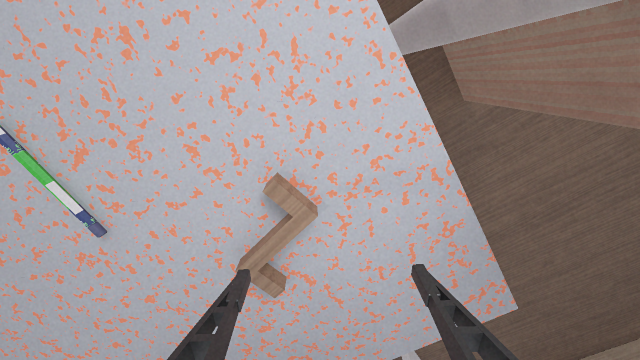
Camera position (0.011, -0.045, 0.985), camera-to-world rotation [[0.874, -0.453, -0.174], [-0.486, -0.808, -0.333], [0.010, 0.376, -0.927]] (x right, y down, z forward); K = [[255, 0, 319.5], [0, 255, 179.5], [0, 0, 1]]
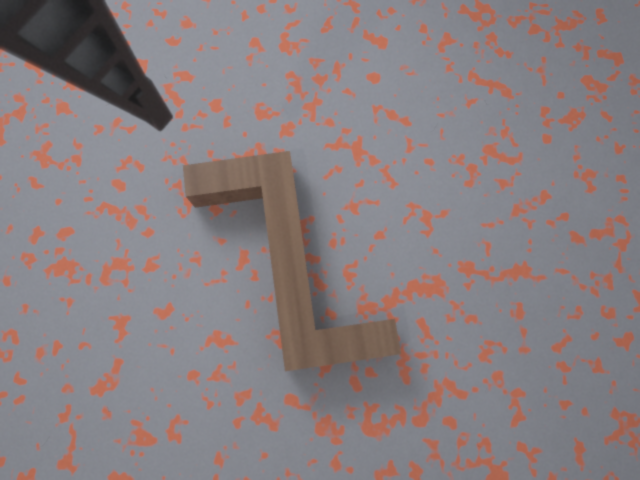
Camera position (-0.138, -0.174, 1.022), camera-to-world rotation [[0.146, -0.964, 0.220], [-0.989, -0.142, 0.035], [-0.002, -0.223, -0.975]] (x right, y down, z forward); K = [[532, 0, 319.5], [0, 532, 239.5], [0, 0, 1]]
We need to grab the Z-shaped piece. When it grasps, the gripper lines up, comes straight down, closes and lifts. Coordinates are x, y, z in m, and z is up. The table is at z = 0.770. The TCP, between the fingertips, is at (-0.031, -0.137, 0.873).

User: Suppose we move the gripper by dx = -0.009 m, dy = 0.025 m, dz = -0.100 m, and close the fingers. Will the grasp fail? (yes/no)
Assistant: yes

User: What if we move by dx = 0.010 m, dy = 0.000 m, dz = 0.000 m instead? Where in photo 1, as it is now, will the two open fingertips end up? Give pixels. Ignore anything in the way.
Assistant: (266, 266) and (429, 262)

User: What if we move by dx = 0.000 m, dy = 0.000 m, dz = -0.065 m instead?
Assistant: (270, 215) and (383, 211)
